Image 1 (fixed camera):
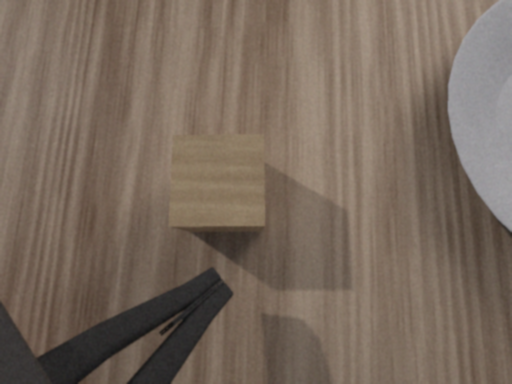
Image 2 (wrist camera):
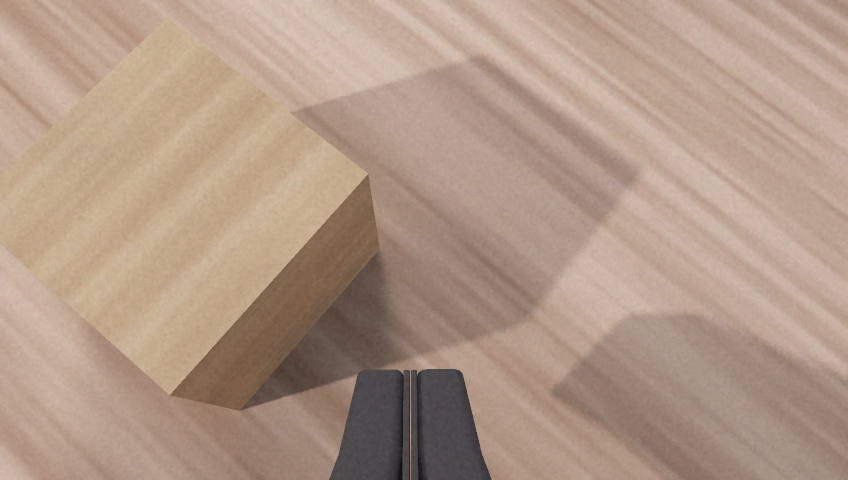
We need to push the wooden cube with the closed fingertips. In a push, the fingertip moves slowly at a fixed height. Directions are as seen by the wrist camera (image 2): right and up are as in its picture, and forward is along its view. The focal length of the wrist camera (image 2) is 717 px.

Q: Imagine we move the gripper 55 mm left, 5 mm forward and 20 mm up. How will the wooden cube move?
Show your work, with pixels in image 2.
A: The push goes from [410, 411] to [129, 306].
In image 2, it goes mostly left.
The center of mass is at [207, 232]. Projected to the push's height, it's at [188, 213].
The push's line passes below the center of mass.
Pushing left, below the center of mass, turns it clockwise.
Answer: It slides, and turns clockwise by about 40° (seen from above).

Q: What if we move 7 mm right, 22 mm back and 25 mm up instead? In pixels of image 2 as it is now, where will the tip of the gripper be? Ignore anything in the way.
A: [452, 285]

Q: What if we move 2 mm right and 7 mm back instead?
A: [421, 420]

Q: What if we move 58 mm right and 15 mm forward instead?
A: [684, 393]
